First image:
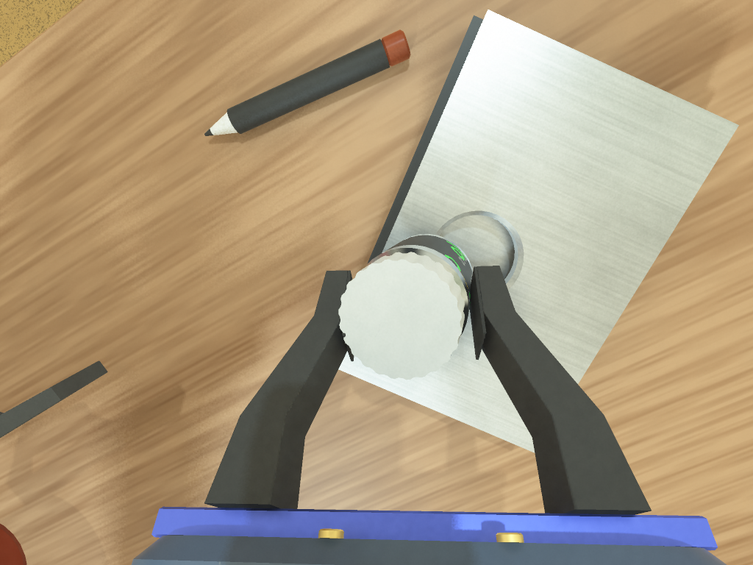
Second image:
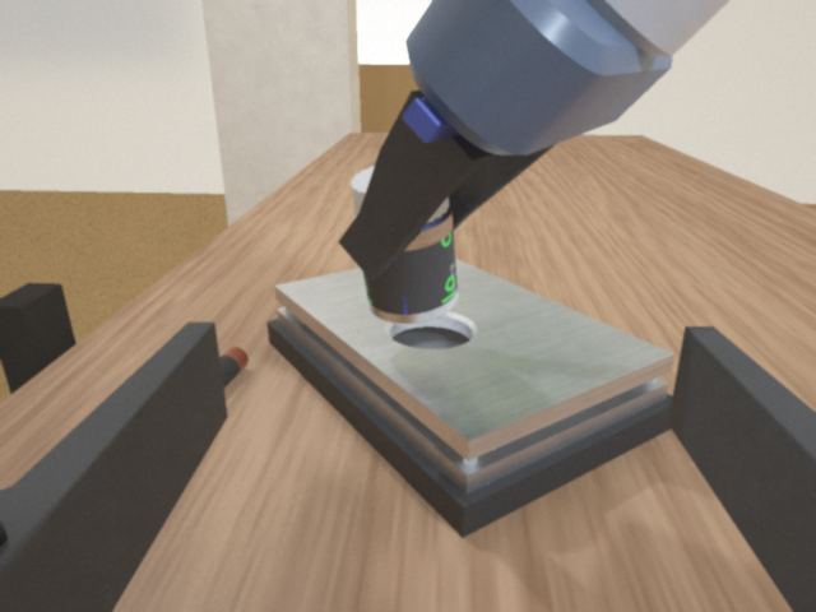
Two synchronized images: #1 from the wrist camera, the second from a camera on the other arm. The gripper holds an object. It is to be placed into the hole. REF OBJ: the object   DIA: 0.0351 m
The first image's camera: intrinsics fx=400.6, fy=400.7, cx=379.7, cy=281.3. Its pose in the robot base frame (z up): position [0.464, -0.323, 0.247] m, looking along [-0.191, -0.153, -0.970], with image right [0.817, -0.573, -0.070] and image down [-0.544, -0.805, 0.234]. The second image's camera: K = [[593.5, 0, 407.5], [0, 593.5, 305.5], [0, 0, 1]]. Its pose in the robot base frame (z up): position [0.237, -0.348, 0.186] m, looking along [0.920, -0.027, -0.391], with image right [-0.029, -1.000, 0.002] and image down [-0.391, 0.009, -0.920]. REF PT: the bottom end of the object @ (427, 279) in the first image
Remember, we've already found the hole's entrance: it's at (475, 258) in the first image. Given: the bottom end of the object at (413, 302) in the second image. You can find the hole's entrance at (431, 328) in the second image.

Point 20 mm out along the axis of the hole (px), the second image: (431, 285)
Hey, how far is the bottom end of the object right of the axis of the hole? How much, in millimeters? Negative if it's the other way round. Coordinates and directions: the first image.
-21
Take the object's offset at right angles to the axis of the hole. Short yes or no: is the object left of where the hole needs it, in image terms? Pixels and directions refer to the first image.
Yes
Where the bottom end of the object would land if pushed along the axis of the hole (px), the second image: (413, 349)
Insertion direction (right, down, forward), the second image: [0.00, 0.92, 0.39]
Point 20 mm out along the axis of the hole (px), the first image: (484, 267)
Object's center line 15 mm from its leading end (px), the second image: (409, 269)
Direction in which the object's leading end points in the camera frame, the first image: [0.26, -0.22, 0.94]
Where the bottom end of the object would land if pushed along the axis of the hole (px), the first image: (425, 268)
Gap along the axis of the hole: 21 mm
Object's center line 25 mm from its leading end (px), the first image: (415, 295)
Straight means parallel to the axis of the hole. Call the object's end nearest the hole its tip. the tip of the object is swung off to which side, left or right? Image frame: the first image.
right
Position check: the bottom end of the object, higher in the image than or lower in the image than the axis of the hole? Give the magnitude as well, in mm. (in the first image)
Lower, 5 mm
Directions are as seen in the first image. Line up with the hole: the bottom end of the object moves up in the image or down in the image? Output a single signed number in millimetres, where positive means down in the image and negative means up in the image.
-5
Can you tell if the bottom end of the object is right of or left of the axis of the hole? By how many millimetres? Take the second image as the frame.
Left, 7 mm
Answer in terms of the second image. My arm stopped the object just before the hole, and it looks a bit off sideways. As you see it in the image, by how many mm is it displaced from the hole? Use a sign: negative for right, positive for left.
+7 mm
